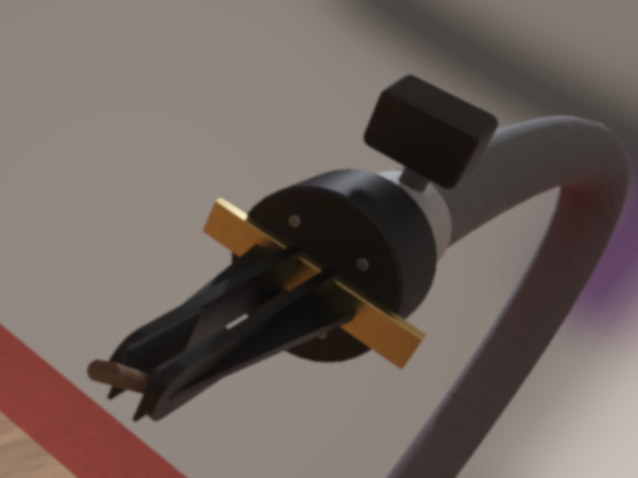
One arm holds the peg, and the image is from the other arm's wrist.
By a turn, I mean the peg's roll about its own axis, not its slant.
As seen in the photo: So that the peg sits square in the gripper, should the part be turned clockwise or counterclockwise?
Clockwise

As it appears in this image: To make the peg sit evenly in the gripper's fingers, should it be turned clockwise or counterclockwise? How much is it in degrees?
Clockwise, 28.9°
